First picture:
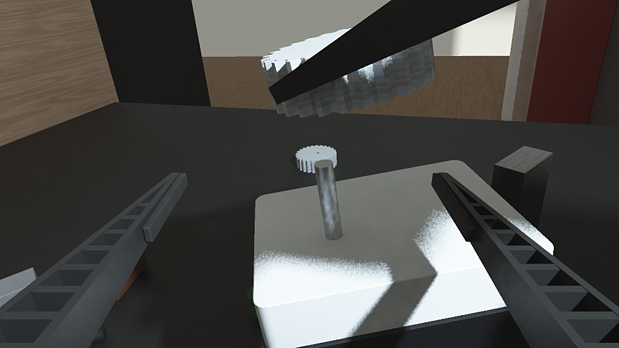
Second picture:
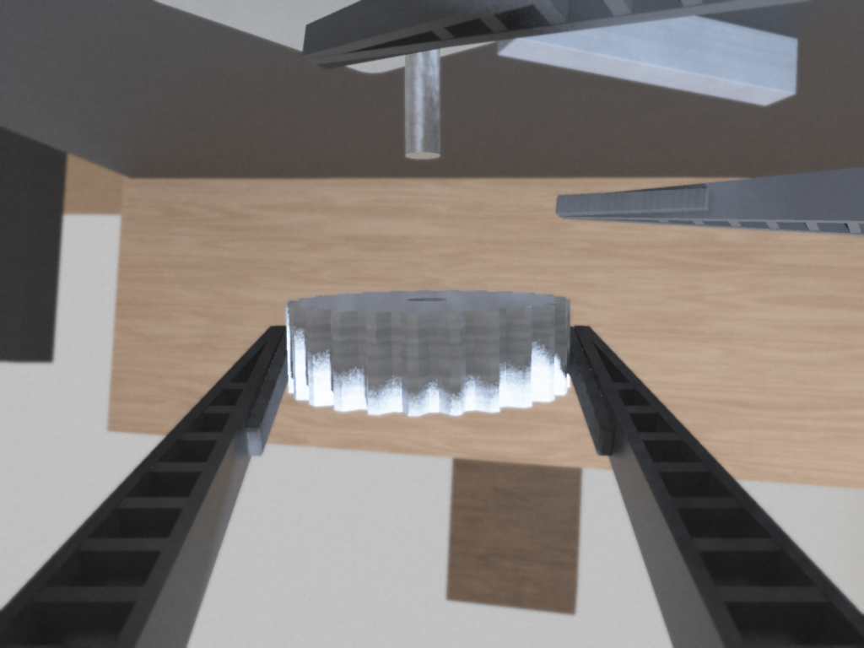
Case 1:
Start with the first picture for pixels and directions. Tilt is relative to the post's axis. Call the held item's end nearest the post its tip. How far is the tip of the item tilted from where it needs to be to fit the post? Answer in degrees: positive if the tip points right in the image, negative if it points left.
+5.1°
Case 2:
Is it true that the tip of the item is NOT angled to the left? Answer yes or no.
yes
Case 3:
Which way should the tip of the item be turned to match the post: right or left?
Left
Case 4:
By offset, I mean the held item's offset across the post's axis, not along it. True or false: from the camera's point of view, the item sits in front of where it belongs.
True
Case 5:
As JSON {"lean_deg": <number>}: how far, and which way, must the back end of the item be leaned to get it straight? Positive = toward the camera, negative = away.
{"lean_deg": 2.4}
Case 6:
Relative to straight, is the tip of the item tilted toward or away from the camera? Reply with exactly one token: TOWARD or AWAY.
TOWARD
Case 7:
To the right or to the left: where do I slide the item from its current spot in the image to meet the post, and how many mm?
To the left, 14.0 mm
